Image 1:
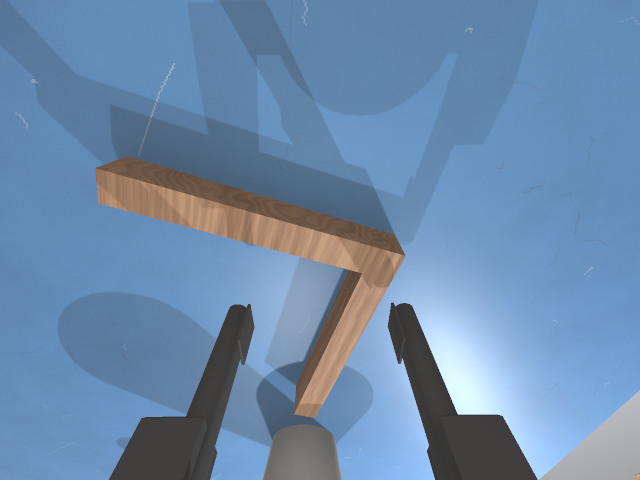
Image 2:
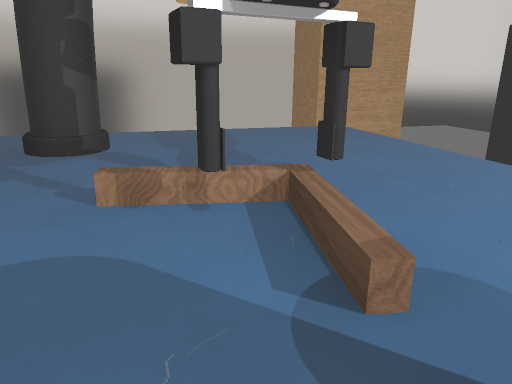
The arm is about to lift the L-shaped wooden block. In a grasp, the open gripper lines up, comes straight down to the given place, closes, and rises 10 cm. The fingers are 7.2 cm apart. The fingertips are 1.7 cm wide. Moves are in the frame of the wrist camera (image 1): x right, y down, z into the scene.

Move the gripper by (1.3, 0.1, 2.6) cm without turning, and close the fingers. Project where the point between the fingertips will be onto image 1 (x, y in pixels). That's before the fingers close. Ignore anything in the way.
(341, 305)

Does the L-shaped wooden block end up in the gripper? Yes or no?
Yes

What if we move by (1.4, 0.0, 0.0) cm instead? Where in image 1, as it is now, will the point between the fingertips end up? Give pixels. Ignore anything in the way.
(347, 315)

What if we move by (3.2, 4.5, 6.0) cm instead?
(363, 354)

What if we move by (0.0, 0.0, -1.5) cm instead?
(321, 323)
